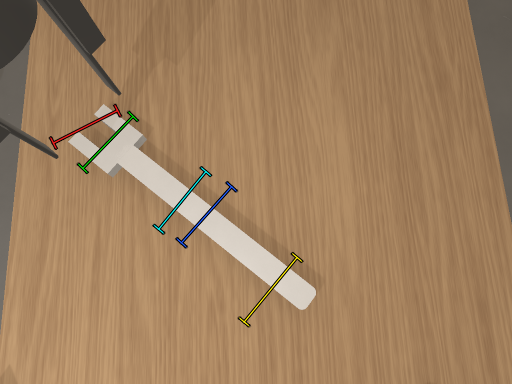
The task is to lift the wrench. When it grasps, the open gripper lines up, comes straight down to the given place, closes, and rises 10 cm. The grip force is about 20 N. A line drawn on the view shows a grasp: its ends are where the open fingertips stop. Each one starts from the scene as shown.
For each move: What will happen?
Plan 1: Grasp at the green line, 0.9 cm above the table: It swings in the fingers, since they grip too far from its center of mass.
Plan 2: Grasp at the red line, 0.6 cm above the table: It swings in the fingers, since they grip too far from its center of mass.
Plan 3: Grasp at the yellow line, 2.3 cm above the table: The fingers miss it, and close on air.
